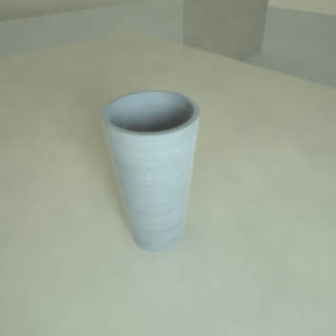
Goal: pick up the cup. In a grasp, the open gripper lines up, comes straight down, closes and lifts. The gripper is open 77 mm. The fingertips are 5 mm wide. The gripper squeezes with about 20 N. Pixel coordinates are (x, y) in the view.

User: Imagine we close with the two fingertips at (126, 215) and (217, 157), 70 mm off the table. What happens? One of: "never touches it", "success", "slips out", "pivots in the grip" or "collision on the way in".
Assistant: slips out
